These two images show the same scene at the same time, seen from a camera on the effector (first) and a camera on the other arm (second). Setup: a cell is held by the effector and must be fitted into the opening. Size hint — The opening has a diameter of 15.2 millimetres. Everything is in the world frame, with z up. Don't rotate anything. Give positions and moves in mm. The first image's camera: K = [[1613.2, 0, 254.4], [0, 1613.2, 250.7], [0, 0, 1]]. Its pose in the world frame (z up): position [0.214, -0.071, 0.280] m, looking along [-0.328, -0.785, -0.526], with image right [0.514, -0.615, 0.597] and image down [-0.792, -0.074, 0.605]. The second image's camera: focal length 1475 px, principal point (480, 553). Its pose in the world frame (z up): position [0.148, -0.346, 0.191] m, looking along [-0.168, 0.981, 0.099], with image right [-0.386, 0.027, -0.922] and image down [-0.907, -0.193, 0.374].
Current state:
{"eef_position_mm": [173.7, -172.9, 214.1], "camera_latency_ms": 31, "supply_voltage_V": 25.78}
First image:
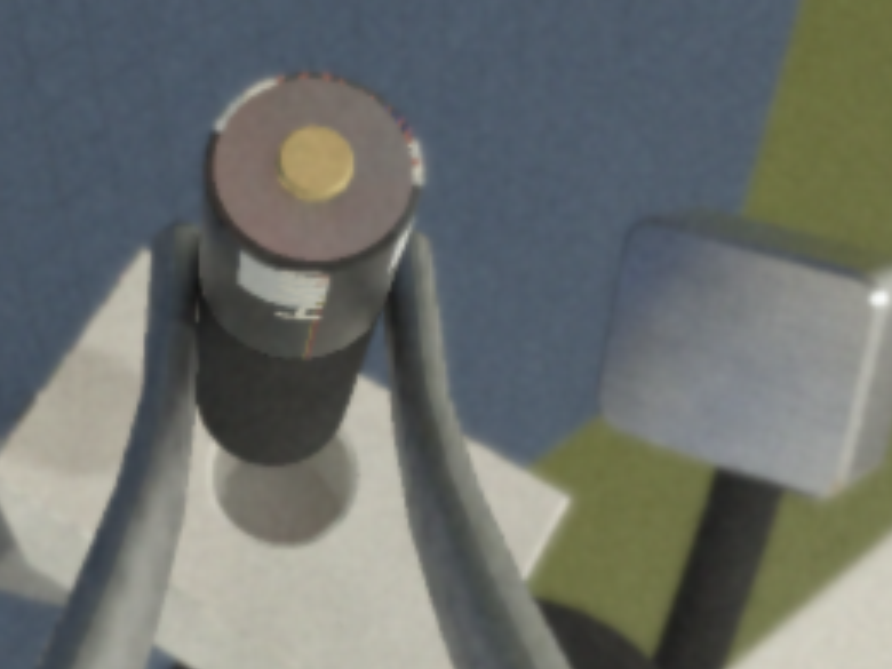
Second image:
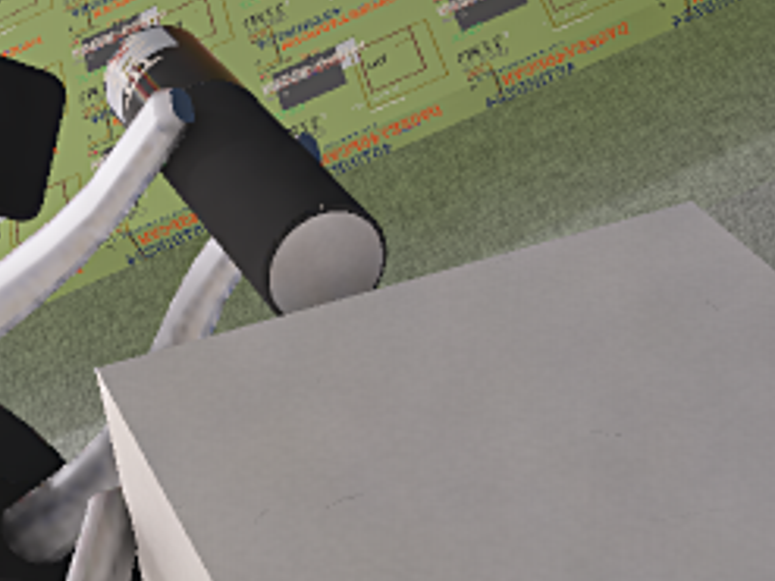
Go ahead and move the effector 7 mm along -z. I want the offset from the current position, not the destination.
[0.0, 0.0, -7.0]
